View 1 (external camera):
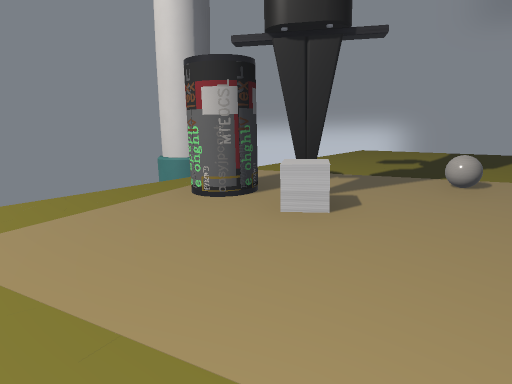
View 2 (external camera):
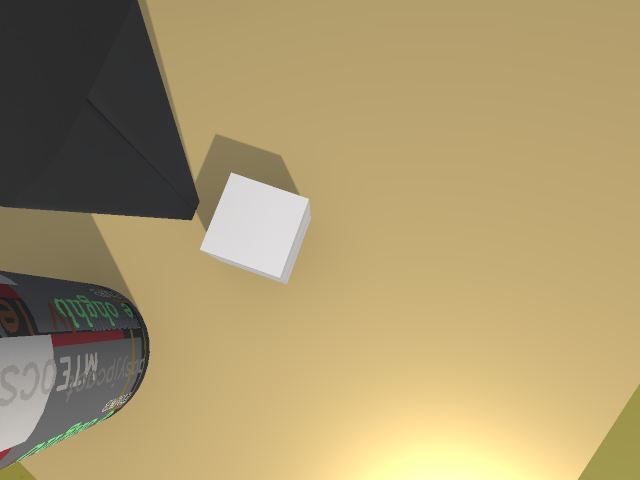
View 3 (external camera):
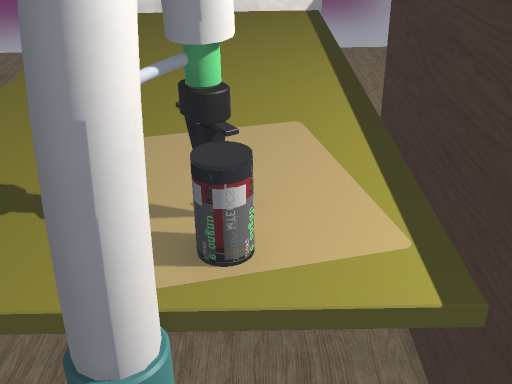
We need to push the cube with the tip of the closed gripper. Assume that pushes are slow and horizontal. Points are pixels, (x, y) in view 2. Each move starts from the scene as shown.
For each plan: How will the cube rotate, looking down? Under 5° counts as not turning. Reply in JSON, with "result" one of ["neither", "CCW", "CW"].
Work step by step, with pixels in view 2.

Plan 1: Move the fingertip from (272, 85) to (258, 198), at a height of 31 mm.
Center of mass: (260, 232)
The line of the push goes through the center of mass.
That leaves almost no lever to turn it.
Answer: {"result": "neither"}

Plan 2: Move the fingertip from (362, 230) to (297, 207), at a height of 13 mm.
Center of mass: (260, 232)
Looking along the push, its line passes 17 mm right of the center of mass.
Pushing on the right turns it counterclockwise.
Answer: {"result": "CCW"}

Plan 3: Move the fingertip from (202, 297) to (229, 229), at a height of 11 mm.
Center of mass: (260, 232)
Looking along the push, its line passes 15 mm left of the center of mass.
Pushing on the left turns it clockwise.
Answer: {"result": "CW"}

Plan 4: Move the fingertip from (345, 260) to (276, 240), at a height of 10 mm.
Center of mass: (260, 232)
The line of the push goes through the center of mass.
That leaves almost no lever to turn it.
Answer: {"result": "neither"}

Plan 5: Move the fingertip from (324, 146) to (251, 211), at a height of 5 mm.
Center of mass: (260, 232)
Looking along the push, its line passes 14 mm right of the center of mass.
Pushing on the right turns it counterclockwise.
Answer: {"result": "CCW"}

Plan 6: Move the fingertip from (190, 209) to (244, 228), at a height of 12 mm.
Center of mass: (260, 232)
The line of the push goes through the center of mass.
That leaves almost no lever to turn it.
Answer: {"result": "neither"}
